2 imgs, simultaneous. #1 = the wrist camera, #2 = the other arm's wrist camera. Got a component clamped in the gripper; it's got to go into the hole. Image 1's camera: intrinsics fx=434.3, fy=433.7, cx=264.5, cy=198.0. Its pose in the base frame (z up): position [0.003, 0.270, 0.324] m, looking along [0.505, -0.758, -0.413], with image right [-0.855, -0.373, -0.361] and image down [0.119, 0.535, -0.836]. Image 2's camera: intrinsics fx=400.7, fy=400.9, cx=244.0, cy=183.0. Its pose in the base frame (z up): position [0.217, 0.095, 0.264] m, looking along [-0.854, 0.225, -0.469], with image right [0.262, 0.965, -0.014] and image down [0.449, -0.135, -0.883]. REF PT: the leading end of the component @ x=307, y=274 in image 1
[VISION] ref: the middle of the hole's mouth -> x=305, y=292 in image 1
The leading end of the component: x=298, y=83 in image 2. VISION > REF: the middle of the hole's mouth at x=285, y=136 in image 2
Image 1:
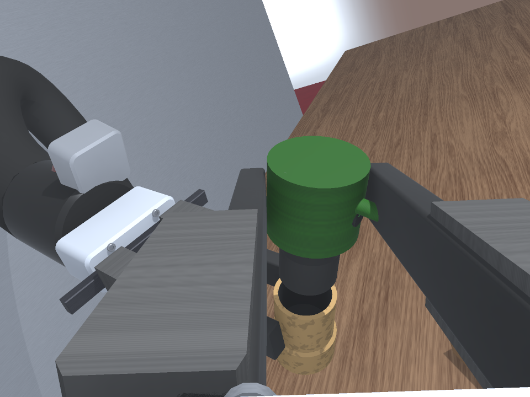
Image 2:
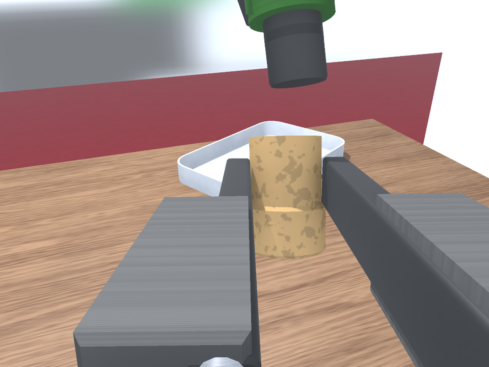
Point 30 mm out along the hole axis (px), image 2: x=284, y=54
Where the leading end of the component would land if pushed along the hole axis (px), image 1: x=306, y=306
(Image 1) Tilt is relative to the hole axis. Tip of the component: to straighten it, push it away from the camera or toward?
Away
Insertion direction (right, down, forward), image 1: [0.04, 0.76, 0.65]
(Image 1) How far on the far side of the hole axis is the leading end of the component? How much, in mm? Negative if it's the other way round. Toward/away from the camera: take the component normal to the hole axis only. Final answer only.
-7
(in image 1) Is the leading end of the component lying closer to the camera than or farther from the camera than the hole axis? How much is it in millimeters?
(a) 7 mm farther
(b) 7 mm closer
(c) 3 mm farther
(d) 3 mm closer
b
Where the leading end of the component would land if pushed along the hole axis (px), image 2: x=298, y=137
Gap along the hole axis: 20 mm
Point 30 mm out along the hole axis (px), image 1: x=306, y=243
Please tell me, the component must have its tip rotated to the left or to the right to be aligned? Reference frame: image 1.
To the right.
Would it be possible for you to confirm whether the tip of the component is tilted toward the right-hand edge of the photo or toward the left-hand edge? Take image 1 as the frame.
It is tilted toward the left-hand edge.
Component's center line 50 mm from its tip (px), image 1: x=318, y=160
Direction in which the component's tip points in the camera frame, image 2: [0.12, 0.99, 0.09]
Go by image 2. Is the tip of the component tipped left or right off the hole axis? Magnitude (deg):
Right, 5.9°
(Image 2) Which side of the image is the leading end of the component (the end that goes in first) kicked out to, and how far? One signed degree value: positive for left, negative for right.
-5.9°
